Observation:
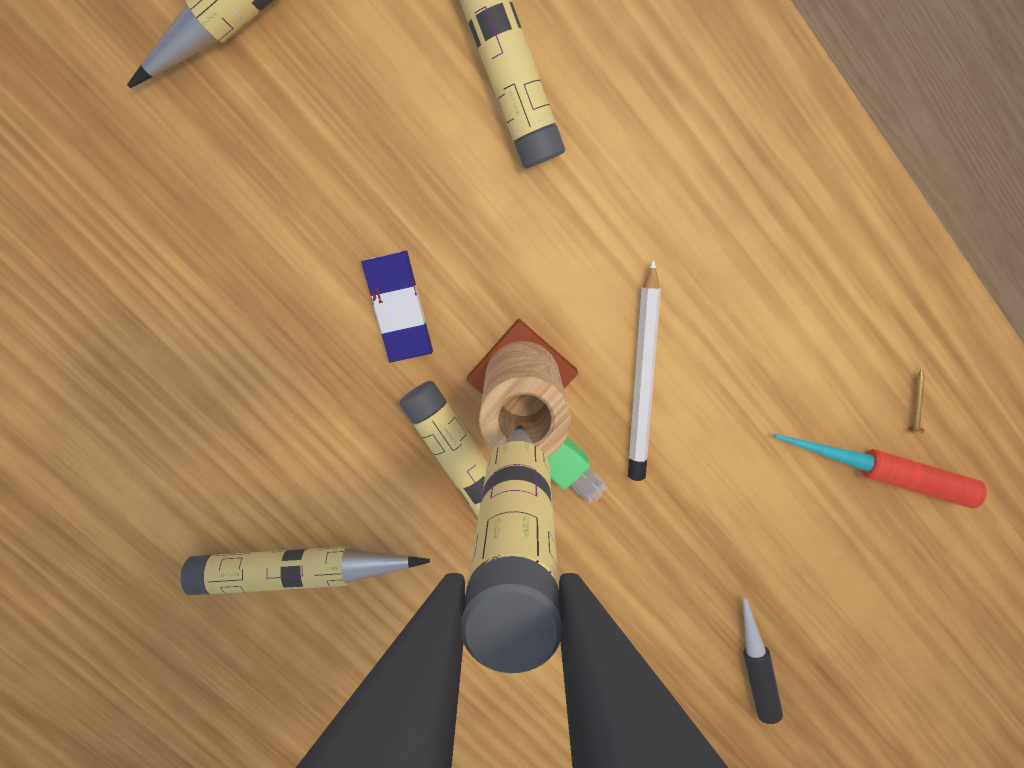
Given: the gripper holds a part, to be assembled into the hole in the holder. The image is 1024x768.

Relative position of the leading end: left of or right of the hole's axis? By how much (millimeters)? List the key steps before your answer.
Leading end at [519, 427], hole at [524, 421]
Gap along the axis ≈ 3.3 mm
Pushed straight in, it lands at [519, 424]
Its miss has a component of 5.3 px left
Scale that way ≈ 2.79 px/mm
Offset = 5.3 / 2.79 = 1.9 mm
Final answer: Left, 1.9 mm
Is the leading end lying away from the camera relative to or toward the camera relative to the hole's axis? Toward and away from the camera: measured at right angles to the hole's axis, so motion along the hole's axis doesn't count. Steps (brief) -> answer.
Leading end at [519, 427], hole at [524, 421]
Gap along the axis ≈ 3.3 mm
Pushed straight in, it lands at [519, 424]
Its miss has a component of 3.0 px away from the camera
Scale that way ≈ 2.64 px/mm
Offset = 3.0 / 2.64 = 1.1 mm
Final answer: Away
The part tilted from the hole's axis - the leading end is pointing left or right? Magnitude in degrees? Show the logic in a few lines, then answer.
Leading end at [519, 427]
50 mm back along its center line: [517, 483]
If it were straight, that would be at [521, 487]
The difference has a component of 4.2 px left
At about 3.57 px/mm, that's 4.2 / 3.57 = 1.2 mm
Its back end leans asin(1.2 / 50) = 1° that way, so its leading end points right
Final answer: Right, 1°
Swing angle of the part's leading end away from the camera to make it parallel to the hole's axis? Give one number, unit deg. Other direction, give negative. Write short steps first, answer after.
If it were straight, the part would be seen about 20° from end-on
It's seen about 18° from end-on
Its back end leans 20 - 18 = 2° toward the camera, so its leading end points away from the camera
Final answer: -2
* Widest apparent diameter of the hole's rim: 54 px
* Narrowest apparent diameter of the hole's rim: 50 px
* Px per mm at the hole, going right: 2.8
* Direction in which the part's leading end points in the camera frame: [0.02, -0.25, 0.97]
